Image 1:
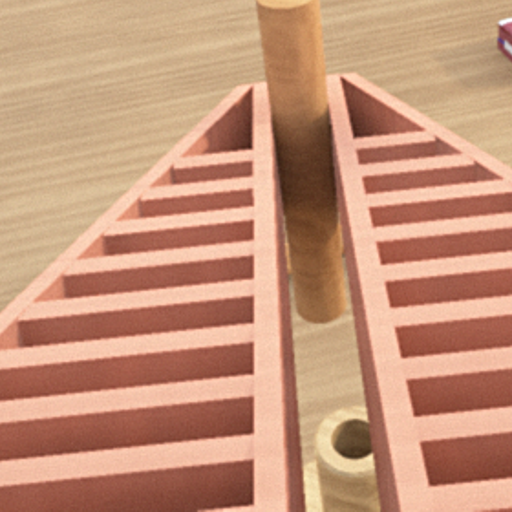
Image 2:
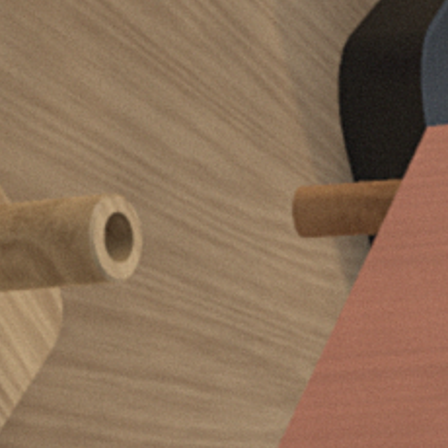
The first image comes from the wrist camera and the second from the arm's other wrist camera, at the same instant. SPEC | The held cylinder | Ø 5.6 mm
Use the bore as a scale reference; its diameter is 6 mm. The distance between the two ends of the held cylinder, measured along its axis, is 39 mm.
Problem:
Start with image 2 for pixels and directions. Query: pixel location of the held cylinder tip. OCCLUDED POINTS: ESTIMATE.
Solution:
(302, 212)

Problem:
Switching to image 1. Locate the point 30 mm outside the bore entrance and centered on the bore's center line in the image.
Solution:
(337, 256)

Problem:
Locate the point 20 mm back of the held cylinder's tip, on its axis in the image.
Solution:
(305, 163)

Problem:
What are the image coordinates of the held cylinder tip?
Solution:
(321, 304)

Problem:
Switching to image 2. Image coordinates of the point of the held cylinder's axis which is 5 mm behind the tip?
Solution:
(346, 209)

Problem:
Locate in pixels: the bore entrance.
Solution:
(119, 237)

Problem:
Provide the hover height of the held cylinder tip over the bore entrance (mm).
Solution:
23.4 mm

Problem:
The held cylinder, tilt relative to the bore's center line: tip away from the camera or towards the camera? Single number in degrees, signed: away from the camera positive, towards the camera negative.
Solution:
1

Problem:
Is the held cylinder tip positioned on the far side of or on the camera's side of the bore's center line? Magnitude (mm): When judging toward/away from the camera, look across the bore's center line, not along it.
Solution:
camera's side, 2.2 mm

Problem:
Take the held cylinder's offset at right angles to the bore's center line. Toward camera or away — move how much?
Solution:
2.2 mm away from the camera.

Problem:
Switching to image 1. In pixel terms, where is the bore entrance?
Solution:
(354, 438)

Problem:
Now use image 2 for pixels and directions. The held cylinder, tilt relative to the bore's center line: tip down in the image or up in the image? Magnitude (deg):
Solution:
up, 2°

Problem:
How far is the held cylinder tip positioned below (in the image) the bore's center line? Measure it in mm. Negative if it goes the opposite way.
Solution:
-1.0

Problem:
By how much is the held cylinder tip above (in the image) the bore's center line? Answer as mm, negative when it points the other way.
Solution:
1.0

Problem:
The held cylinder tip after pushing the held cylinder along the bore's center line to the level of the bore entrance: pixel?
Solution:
(107, 230)

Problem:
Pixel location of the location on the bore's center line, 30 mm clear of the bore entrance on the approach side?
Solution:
(368, 215)

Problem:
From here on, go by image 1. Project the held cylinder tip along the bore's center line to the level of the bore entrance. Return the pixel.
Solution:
(336, 441)

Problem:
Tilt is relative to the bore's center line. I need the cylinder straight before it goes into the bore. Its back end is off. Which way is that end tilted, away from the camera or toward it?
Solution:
Toward the camera.

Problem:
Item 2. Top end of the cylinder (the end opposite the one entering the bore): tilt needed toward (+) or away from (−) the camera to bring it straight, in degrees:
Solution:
-2°
